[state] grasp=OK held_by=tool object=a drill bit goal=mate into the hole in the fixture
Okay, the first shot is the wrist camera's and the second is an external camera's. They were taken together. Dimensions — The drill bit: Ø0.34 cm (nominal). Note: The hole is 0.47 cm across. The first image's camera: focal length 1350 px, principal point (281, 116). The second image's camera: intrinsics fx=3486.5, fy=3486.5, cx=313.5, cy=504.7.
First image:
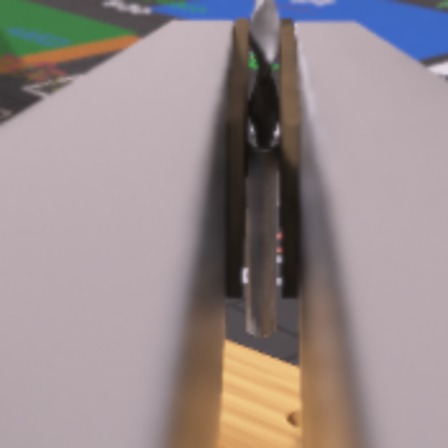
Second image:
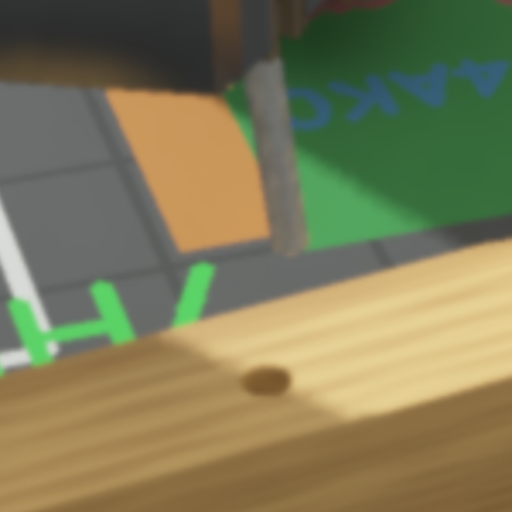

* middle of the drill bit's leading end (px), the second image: (290, 247)
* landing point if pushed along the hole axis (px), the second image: (294, 347)

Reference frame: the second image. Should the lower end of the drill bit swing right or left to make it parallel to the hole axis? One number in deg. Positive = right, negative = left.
-6

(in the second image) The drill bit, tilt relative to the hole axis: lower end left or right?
right
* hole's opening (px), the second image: (267, 379)
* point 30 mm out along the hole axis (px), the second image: (254, 90)
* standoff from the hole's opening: 10.9 mm
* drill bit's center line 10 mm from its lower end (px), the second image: (274, 148)
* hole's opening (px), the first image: (307, 417)
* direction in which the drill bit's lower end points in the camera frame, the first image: [-0.01, 0.91, 0.41]
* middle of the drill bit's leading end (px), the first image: (261, 330)
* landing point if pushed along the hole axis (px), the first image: (260, 417)

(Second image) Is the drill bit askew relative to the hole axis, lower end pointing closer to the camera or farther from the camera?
closer

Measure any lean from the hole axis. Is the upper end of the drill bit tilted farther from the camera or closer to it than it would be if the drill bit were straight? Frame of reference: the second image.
farther

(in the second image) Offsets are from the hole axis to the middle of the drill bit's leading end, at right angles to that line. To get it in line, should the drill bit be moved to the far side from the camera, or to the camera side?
To the camera side, 4.8 mm.

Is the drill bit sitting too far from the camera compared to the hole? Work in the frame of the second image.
Yes
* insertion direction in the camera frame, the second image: [0.03, 0.79, 0.61]

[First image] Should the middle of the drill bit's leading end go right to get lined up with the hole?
yes

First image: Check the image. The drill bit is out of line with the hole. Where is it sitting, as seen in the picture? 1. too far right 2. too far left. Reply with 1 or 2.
2
